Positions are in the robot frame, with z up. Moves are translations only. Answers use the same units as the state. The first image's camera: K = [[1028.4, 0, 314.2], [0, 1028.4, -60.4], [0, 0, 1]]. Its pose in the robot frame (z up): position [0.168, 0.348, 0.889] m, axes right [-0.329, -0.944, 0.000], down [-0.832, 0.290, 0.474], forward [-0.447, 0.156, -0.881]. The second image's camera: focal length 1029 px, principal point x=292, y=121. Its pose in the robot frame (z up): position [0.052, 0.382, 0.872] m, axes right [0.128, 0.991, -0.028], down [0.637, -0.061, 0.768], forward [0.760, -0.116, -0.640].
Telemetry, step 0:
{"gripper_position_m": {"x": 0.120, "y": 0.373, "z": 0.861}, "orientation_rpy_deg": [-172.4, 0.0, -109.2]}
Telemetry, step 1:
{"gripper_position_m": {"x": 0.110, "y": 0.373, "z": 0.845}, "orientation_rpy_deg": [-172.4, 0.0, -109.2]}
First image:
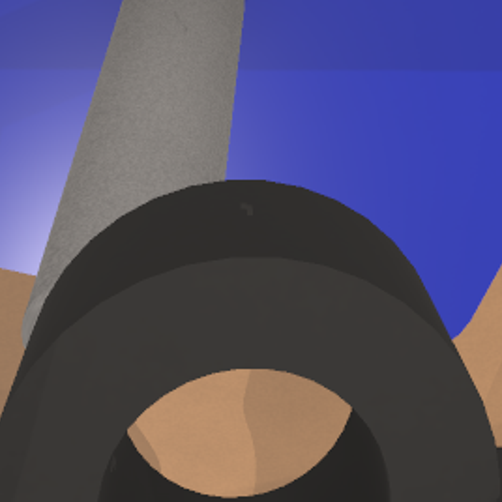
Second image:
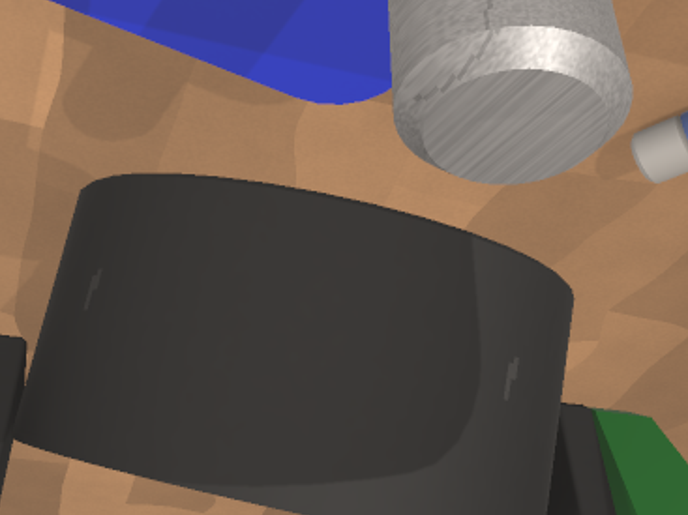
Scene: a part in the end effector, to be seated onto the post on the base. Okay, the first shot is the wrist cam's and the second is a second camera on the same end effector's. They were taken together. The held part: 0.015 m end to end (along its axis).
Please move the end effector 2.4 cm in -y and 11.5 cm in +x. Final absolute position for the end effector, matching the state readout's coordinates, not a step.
{"x": 0.225, "y": 0.349, "z": 0.845}
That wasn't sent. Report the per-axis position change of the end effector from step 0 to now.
{"x": -0.010, "y": 0.000, "z": -0.016}
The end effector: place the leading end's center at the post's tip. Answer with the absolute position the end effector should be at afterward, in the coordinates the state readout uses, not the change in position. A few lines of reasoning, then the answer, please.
Now at {"x": 0.110, "y": 0.373, "z": 0.845}
Move by {"x": -0.002, "y": 0.013, "z": -0.007}
x: 0.110 - 0.002 = 0.108
y: 0.373 + 0.013 = 0.386
z: 0.845 - 0.007 = 0.838
Final answer: {"x": 0.108, "y": 0.386, "z": 0.838}
